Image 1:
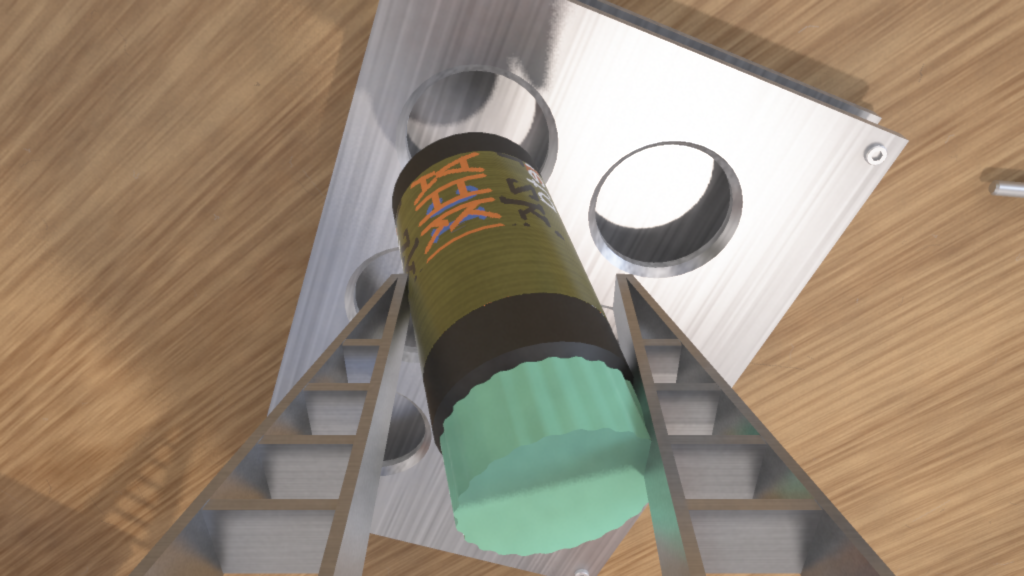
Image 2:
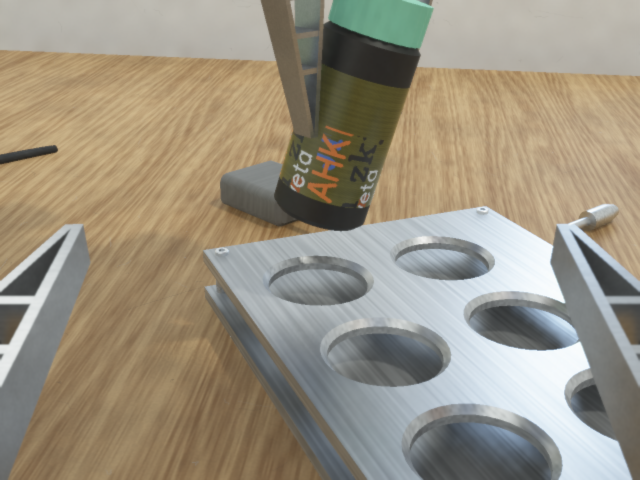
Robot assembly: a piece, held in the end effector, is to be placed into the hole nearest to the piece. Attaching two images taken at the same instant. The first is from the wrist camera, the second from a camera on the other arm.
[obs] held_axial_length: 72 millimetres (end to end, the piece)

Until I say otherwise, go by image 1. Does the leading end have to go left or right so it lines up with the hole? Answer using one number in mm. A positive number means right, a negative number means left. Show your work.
Leading end at (466, 193), hole at (477, 146)
Gap along the axis ≈ 24.5 mm
Pushed straight in, it lands at (472, 147)
Its miss has a component of 4.9 px left
Scale that way ≈ 4.32 px/mm
Offset = 4.9 / 4.32 = 1.1 mm
Answer: 1.1
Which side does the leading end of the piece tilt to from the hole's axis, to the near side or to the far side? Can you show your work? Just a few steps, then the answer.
Leading end at (466, 193)
50 mm back along its center line: (523, 376)
If it were straight, that would be at (448, 343)
The difference has a component of 32.9 px to the far side
At about 5.2 px/mm, that's 32.9 / 5.2 = 6.3 mm
Its back end leans asin(6.3 / 50) = 7° that way, so its leading end points to the near side
Answer: near side
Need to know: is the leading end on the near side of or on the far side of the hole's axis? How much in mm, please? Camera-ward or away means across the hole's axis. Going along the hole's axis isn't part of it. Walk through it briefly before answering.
Image 1: leading end at (466, 193), hole at (477, 146)
Image 2: leading end at (317, 213), hole at (318, 279)
Let g be the gap along the axis, d the offset away from image 1's camera, and s the offset to the right in image 1
s ≈ -1.1 mm
In image 1 it looks 9.8 mm out along the axis: 0.38 g + 0.93 d + 0.01 s = 9.8
In image 2 it looks 21.4 mm out along the axis: 0.89 g - 0.36 d + 0.27 s = 21.4
Solving: g = 24.6 mm, d = 0.5 mm
Answer: 0.5 mm to the far side
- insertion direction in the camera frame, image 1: [0.00, -0.55, 0.84]
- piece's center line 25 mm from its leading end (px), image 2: (340, 141)
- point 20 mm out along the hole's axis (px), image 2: (319, 224)
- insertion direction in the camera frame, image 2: [-0.02, 0.91, 0.40]
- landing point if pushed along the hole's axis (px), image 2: (316, 280)
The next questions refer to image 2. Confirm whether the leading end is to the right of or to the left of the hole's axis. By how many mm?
0.6 mm left
